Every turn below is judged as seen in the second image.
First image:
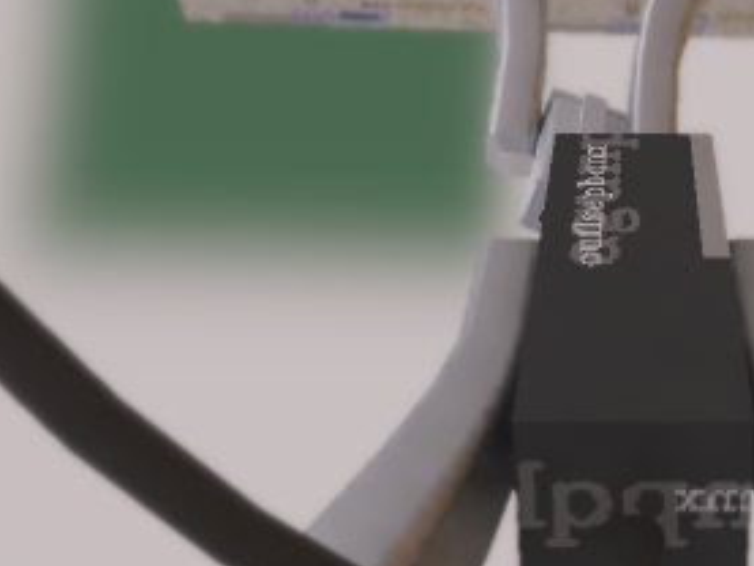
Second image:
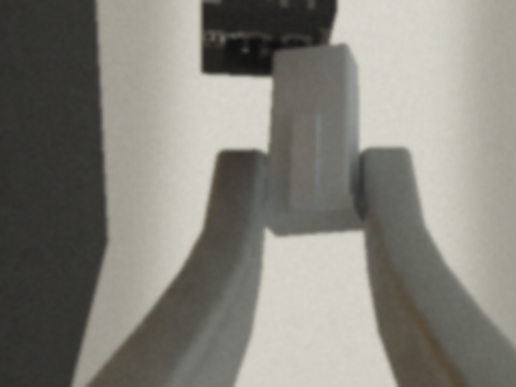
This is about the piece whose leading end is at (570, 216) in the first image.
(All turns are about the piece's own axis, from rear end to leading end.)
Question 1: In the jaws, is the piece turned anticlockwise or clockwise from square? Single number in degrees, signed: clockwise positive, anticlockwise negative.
-15
